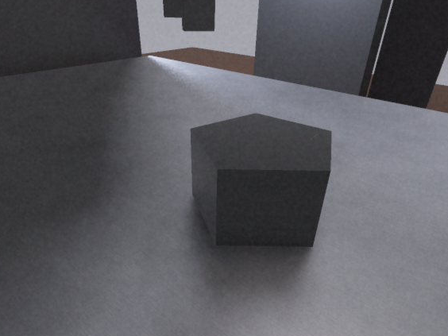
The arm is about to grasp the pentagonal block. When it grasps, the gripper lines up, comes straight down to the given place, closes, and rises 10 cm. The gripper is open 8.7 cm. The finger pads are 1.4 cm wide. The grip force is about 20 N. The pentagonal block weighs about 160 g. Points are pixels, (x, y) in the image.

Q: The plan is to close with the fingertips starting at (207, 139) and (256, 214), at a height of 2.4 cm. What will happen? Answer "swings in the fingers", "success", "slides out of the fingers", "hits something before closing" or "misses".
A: success
